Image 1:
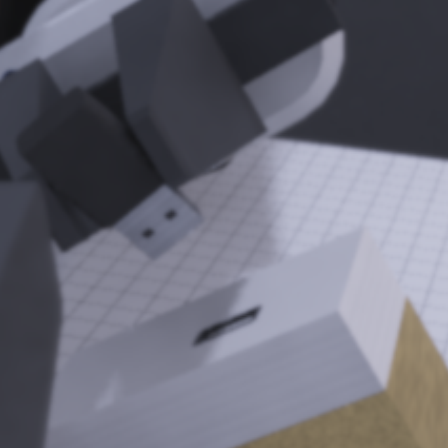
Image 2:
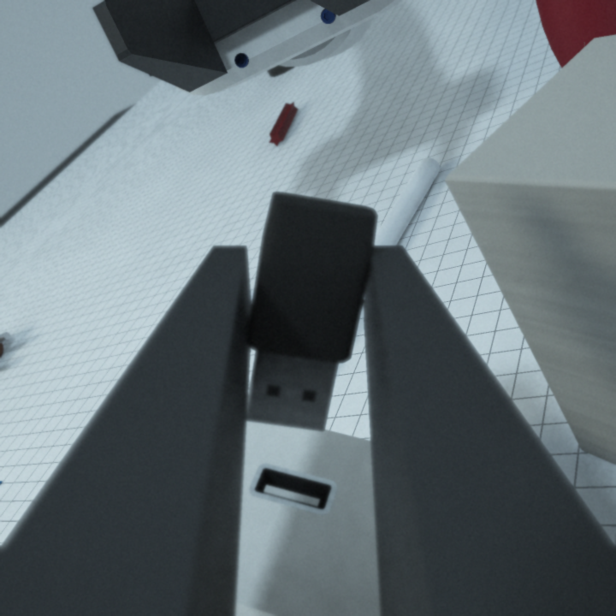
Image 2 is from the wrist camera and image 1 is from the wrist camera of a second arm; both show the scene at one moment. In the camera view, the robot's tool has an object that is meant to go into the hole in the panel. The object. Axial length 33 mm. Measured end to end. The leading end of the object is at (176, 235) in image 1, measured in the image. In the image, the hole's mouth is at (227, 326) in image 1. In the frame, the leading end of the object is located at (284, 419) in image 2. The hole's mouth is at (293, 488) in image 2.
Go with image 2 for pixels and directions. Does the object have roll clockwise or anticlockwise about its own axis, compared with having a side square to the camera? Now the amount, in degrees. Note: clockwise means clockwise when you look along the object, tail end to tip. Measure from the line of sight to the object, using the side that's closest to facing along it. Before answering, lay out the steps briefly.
Across its tip, its midline runs from (245, 414) to (323, 424)
Square to the camera, that would run from (245, 412) to (323, 426)
So it's rolled about 5° anticlockwise
Answer: 5° anticlockwise
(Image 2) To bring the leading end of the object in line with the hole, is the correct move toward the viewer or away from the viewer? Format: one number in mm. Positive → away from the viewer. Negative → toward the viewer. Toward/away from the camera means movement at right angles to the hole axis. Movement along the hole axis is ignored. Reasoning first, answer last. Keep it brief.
Image 2: tip at (284, 419), hole at (293, 488)
Image 1: tip at (176, 235), hole at (227, 326)
Let g be the gap along the axis, d the offset away from image 2's camera, and s the offset to the right in image 2
s ≈ -1.0 mm
In image 2 it looks 10.1 mm out along the axis: 0.54 g + 0.84 d + 0.01 s = 10.1
In image 1 it looks 18.7 mm out along the axis: 0.95 g - 0.32 d + 0.04 s = 18.7
Solving: g = 19.5 mm, d = -0.5 mm
Answer: 0.5
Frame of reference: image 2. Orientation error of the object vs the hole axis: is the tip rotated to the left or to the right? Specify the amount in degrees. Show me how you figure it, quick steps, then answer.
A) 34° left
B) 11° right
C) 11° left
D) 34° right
Tip at (284, 419)
30 mm back along its center line: (320, 228)
If it were straight, that would be at (279, 266)
The difference has a component of 43.8 px to the right
At about 7.74 px/mm, that's 43.8 / 7.74 = 5.7 mm
Its tail end leans asin(5.7 / 30) = 11° that way, so its tip points to the left
Answer: C
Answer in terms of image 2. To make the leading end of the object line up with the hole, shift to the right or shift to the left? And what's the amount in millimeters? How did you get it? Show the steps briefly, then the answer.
Tip at (284, 419), hole at (293, 488)
Gap along the axis ≈ 19.6 mm
Pushed straight in, it lands at (287, 491)
Its miss has a component of 5.7 px to the left
Scale that way ≈ 5.87 px/mm
Offset = 5.7 / 5.87 = 1.0 mm
Answer: 1.0 mm right
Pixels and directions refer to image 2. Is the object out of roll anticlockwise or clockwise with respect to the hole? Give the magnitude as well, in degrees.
17° anticlockwise
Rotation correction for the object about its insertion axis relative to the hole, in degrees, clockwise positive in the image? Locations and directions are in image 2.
+17
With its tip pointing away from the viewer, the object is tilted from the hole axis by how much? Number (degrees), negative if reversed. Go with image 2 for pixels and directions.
-22
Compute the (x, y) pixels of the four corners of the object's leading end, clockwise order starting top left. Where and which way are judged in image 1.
(149, 248), (199, 207), (205, 221), (154, 262)
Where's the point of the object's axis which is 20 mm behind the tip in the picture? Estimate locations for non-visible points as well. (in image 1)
(103, 169)
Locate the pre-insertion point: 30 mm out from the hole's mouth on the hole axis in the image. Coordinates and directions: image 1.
(141, 190)
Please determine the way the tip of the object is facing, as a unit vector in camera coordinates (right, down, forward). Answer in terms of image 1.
[0.55, 0.53, 0.64]
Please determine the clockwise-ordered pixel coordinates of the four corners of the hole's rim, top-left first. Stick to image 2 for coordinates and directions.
(263, 467), (332, 485), (324, 510), (253, 491)
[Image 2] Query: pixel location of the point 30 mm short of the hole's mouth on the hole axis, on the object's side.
(290, 370)
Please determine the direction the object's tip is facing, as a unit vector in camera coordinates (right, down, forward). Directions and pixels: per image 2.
[-0.17, 0.92, 0.34]
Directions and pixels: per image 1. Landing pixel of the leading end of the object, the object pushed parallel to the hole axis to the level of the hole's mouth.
(231, 322)
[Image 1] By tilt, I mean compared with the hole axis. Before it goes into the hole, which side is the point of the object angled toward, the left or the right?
It's angled toward the right.
